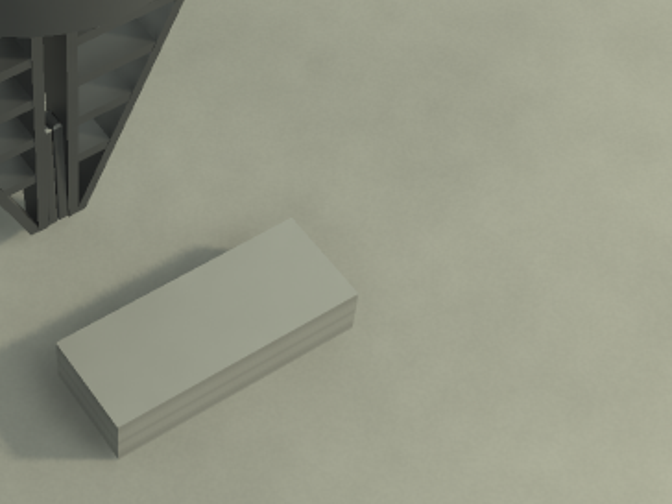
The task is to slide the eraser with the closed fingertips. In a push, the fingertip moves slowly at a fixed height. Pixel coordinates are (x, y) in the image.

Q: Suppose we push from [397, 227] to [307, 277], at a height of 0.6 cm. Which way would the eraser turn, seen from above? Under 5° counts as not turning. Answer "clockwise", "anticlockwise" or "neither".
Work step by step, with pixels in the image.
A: In the image, it goes mostly left.
The center of mass is at [207, 335].
The push's line passes through the center of mass.
Pushing left, through the center of mass, slides it with almost no turn.
Answer: neither
